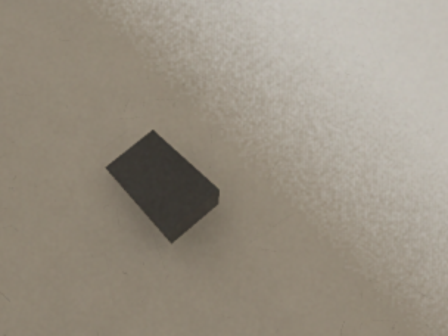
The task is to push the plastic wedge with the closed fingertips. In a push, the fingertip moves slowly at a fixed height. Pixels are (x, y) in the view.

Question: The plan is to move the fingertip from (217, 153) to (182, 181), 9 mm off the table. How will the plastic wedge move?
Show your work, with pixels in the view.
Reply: In the view, it goes mostly left.
The center of mass is at (169, 191).
The push's line passes through the center of mass.
Pushing left, through the center of mass, slides it with almost no turn.
Answer: It slides along with almost no turn.
